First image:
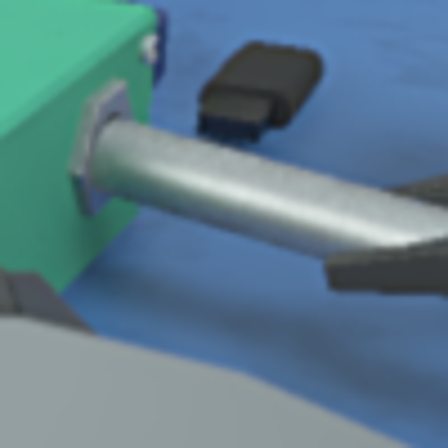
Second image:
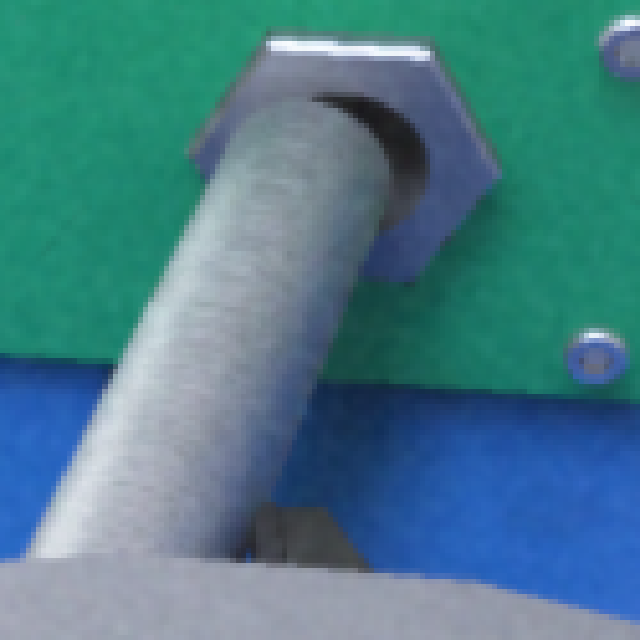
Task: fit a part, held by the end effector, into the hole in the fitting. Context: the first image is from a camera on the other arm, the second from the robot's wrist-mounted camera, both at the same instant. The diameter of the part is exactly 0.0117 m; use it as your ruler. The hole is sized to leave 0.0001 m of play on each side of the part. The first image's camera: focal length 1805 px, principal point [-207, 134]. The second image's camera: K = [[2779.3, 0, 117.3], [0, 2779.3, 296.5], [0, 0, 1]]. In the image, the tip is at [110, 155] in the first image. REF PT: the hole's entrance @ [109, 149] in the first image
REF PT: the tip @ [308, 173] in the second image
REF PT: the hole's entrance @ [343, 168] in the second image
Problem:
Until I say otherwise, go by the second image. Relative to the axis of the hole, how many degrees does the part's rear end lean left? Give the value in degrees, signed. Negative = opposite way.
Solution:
9

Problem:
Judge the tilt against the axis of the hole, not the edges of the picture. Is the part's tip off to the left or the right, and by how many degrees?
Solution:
The right, 9°

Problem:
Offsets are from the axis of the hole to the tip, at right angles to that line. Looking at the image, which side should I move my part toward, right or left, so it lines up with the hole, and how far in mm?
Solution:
Right, 2 mm
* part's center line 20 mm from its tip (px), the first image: [228, 190]
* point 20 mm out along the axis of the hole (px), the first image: [235, 174]
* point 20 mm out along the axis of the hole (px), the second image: [324, 331]
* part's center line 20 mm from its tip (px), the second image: [236, 335]
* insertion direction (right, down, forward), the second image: [0.13, -0.56, 0.82]
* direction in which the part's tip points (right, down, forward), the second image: [0.28, -0.55, 0.78]
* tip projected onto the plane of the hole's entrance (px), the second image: [309, 165]
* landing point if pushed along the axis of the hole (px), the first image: [104, 154]

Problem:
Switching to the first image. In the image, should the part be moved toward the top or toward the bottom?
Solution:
Top

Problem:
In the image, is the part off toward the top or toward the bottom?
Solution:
Bottom

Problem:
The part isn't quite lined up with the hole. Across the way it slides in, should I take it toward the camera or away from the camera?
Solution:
away

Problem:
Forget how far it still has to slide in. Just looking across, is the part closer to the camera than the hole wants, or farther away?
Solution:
closer
